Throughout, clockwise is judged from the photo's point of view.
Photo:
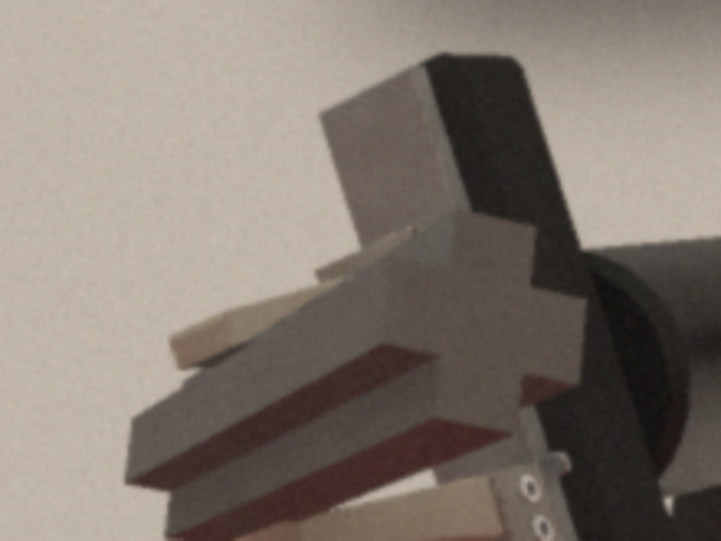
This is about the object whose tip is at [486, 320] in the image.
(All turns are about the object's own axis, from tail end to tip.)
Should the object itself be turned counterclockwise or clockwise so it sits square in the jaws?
counterclockwise
